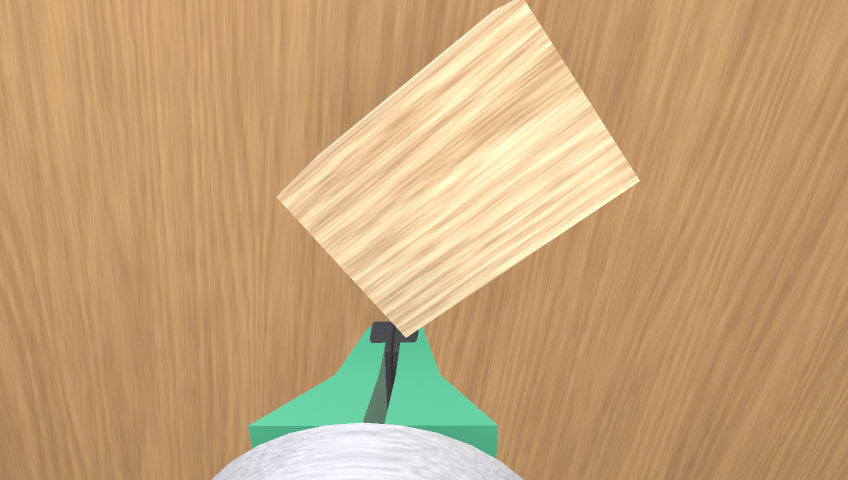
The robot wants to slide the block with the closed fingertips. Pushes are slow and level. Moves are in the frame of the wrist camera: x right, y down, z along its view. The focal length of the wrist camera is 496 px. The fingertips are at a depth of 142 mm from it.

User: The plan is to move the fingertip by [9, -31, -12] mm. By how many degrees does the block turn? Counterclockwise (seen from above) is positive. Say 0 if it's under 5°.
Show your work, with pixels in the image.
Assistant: The push goes from [396, 352] to [426, 245].
In the image, it goes mostly up.
The center of mass is at [451, 165]. Projected to the push's height, it's at [450, 157].
The push's line passes through the center of mass.
Pushing up, through the center of mass, slides it with almost no turn.
Answer: 0

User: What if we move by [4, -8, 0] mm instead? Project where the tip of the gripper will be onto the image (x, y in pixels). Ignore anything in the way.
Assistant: [409, 322]

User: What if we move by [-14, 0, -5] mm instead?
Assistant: [343, 356]
